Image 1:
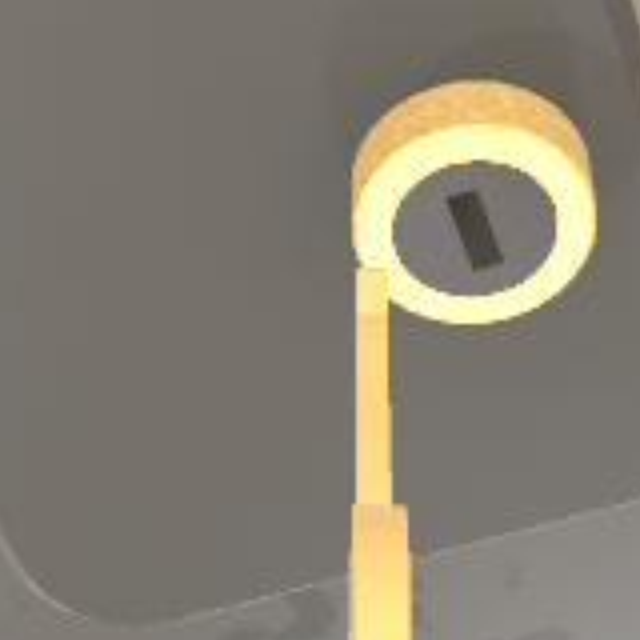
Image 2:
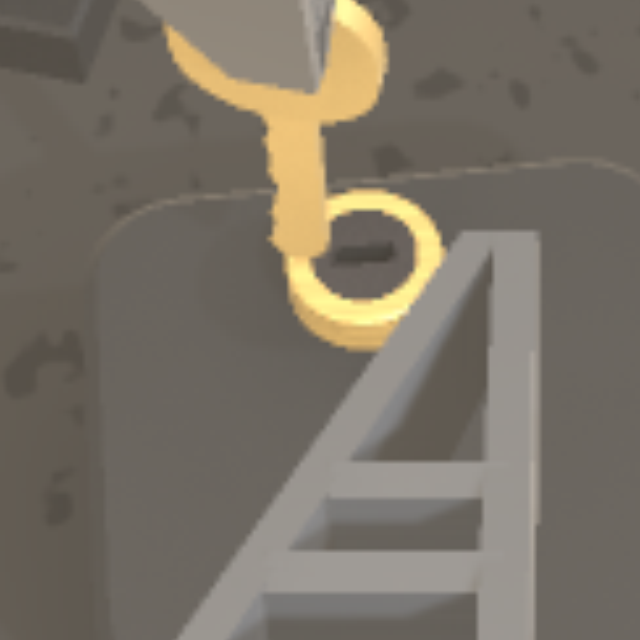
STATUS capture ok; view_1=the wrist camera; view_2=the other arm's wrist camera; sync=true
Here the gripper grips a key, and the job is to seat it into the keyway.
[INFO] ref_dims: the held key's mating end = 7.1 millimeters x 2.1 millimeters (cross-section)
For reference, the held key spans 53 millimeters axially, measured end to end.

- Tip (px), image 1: [370, 278]
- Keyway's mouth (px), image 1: [475, 230]
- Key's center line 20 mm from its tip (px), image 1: [373, 461]
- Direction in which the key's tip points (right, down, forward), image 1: [0.02, -0.70, 0.72]
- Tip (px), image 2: [299, 251]
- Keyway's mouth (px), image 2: [364, 254]
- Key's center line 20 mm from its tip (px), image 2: [289, 157]
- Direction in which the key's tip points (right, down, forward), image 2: [-0.03, 0.55, 0.83]
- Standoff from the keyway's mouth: 1.26 cm
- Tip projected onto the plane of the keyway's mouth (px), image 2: [306, 306]
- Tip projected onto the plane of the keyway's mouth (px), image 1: [366, 179]
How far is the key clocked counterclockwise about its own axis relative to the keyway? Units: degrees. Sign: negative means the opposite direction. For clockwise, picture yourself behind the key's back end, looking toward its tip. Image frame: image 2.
-20
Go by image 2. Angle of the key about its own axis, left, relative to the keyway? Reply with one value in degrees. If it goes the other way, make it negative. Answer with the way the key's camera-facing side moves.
20
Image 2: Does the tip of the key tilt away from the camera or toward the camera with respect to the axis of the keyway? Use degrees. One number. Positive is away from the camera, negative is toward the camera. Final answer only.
1
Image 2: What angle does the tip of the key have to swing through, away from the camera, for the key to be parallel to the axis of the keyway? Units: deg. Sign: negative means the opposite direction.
-1
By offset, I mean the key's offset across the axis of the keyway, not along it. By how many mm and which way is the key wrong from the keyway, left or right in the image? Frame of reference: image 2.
7.5 mm left
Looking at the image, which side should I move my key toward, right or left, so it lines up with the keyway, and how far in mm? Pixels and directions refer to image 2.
Right, 7.5 mm
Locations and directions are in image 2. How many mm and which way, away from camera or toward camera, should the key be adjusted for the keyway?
6.4 mm away from the camera.
